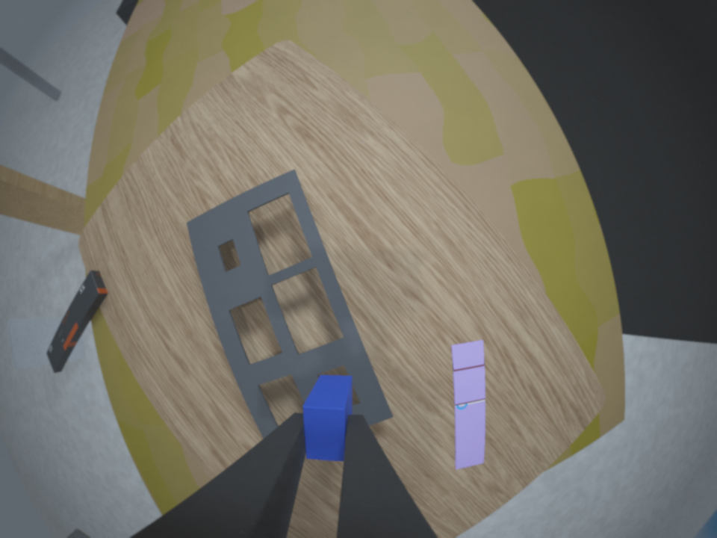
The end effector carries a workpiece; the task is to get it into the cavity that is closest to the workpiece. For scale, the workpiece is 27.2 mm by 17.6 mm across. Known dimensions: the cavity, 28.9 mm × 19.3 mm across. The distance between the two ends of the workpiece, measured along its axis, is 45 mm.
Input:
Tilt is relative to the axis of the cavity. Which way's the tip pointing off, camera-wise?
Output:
Toward the camera.

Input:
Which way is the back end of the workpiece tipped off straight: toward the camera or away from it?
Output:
The back end is tipped away from the camera.

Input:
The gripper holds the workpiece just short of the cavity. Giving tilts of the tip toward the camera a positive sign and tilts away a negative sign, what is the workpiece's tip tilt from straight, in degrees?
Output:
+2°

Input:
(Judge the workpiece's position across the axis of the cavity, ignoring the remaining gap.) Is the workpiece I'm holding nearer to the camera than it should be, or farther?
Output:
It's nearer than it should be.

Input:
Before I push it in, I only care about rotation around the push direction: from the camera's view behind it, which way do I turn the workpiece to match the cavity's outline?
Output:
Counterclockwise

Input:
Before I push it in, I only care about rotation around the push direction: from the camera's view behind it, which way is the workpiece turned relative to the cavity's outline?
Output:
Clockwise

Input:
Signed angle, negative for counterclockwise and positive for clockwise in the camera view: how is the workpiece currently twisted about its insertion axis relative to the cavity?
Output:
22°
